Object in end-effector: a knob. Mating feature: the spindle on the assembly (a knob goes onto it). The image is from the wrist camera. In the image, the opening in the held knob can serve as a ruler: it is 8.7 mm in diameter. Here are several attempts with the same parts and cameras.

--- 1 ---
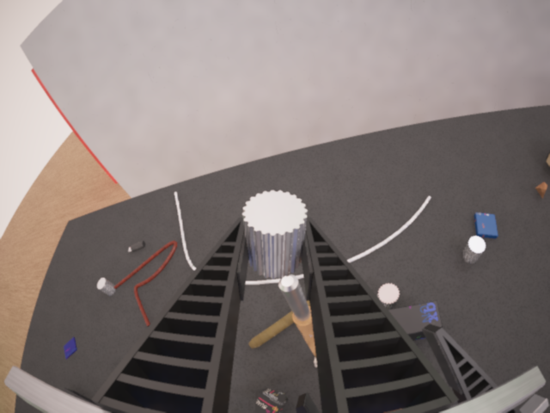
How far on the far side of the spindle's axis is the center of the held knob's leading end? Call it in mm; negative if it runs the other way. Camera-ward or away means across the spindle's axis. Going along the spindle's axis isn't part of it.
-1.6
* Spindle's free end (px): (287, 281)
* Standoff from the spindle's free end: 20.4 mm

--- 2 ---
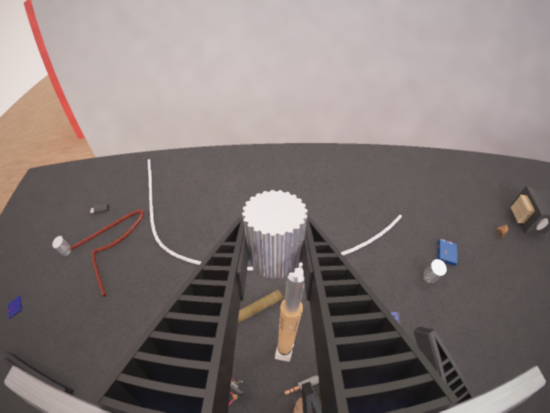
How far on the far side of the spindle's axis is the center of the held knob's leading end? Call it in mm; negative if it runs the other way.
-6.4
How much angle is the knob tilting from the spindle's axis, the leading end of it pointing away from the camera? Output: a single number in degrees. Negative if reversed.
-2.4
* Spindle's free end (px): (297, 271)
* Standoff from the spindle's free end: 20.0 mm

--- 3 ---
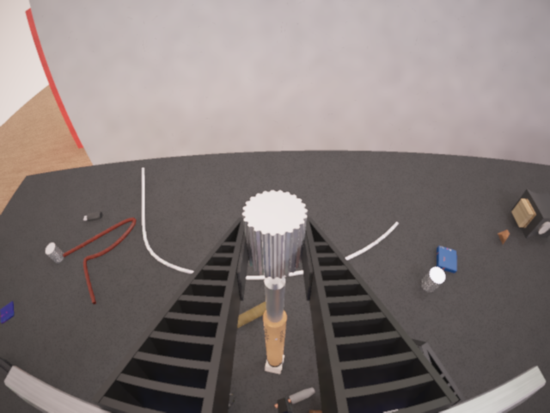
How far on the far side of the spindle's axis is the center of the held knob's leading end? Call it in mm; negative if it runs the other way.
0.0
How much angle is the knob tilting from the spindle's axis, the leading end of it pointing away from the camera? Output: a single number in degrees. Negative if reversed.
0.0
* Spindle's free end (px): (274, 278)
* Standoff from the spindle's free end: 14.8 mm

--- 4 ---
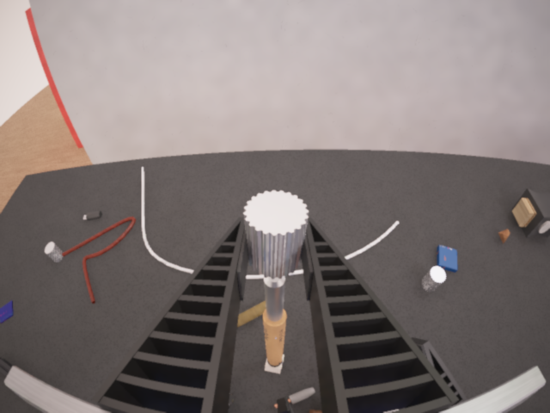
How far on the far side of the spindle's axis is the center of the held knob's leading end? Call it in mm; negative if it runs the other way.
0.0
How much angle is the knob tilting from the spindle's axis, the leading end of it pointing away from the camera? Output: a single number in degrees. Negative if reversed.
0.0
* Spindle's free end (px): (274, 276)
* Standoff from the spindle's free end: 13.2 mm

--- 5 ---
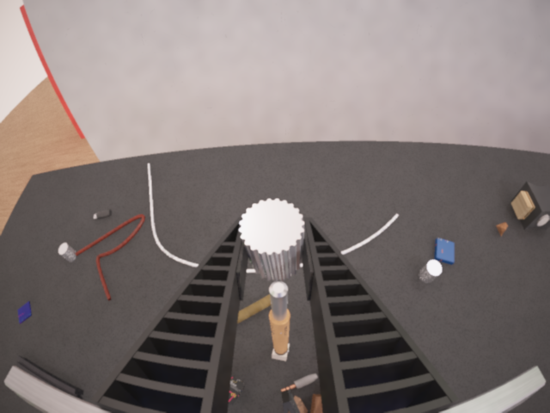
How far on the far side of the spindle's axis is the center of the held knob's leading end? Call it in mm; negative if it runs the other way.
-1.5
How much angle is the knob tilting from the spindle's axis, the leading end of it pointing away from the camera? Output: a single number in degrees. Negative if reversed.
7.0
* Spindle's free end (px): (278, 287)
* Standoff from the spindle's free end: 28.8 mm
